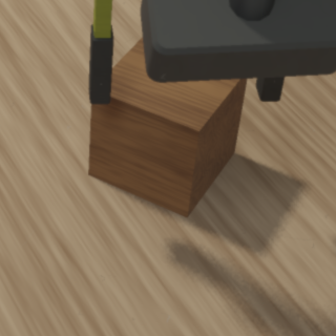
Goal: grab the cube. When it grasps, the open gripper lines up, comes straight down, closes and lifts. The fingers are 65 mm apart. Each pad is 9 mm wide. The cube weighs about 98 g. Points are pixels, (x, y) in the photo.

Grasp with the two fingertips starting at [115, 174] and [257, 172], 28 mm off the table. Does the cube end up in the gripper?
No
